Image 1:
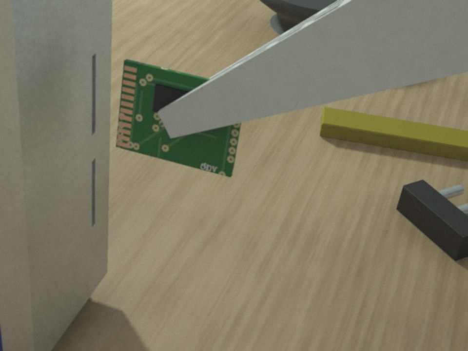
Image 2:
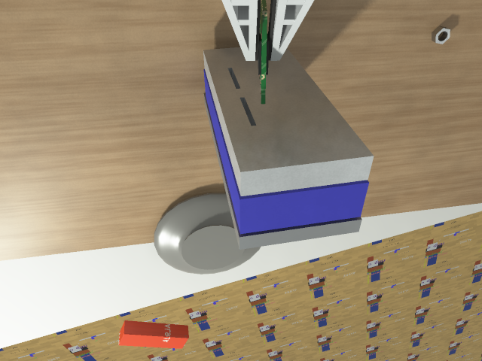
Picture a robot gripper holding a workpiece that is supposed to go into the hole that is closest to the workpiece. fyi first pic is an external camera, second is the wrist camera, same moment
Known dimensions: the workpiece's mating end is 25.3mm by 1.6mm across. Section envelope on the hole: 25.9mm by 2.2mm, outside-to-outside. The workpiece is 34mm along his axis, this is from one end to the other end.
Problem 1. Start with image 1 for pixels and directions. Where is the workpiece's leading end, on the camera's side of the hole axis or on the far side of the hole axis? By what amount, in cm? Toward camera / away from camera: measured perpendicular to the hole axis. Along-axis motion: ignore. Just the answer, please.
camera's side, 0.63 cm
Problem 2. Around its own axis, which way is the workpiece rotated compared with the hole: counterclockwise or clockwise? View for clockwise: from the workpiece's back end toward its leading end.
clockwise
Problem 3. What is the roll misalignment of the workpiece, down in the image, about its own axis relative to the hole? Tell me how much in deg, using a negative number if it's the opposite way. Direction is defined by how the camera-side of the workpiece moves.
-11
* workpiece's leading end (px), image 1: (120, 103)
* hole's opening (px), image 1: (93, 95)
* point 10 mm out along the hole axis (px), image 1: (125, 104)
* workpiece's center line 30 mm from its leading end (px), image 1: (224, 129)
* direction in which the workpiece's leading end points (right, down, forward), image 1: [-0.95, -0.25, 0.20]
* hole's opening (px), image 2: (247, 110)
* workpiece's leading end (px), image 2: (262, 89)
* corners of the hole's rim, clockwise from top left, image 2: (239, 97), (244, 97), (256, 125), (251, 125)
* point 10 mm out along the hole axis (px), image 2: (247, 89)
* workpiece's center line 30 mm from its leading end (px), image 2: (263, 12)
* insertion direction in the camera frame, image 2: [0.01, 0.78, 0.62]
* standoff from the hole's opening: 1.09 cm
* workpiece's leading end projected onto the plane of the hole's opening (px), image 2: (261, 113)
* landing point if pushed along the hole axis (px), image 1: (84, 93)
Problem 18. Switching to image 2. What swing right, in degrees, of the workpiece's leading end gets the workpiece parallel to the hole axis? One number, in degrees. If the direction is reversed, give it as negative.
0
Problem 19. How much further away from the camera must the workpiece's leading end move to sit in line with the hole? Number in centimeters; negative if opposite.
0.20
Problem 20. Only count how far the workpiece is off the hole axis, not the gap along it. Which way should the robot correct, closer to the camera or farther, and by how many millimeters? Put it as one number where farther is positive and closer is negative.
+2.0 mm
